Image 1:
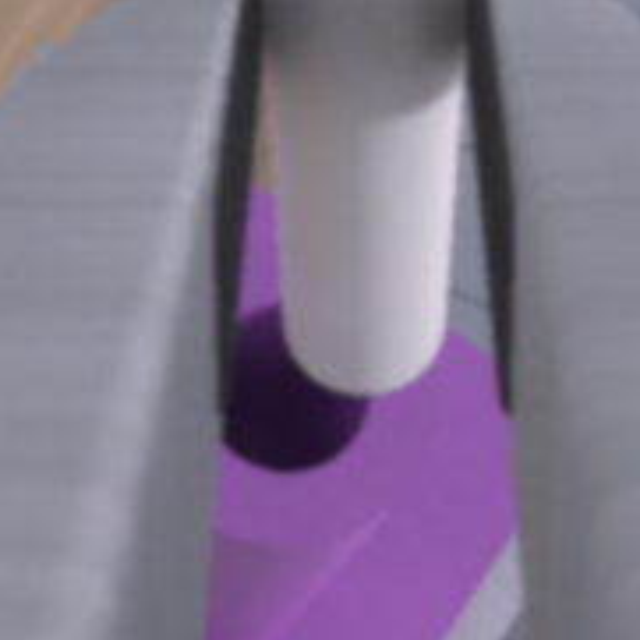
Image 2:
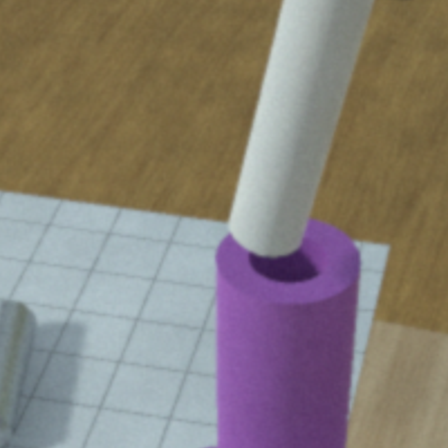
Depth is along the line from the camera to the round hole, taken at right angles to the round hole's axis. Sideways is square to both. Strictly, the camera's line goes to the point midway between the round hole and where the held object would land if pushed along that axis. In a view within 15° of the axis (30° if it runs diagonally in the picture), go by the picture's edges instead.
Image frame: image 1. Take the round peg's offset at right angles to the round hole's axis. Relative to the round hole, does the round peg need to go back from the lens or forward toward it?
Forward toward the lens, 6 mm.

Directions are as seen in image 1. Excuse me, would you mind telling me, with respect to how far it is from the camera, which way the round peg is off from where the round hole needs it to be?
Too far from the camera

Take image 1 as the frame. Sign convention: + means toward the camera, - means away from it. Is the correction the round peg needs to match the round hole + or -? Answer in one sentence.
The correction is +.

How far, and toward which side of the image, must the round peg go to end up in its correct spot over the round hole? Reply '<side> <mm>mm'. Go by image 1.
left 3mm

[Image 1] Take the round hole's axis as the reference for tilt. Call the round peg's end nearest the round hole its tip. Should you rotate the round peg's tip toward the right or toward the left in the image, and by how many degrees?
Toward the left, 12°

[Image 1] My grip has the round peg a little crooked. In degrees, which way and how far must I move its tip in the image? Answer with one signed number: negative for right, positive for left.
12°

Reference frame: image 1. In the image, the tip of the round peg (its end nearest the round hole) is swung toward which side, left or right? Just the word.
right
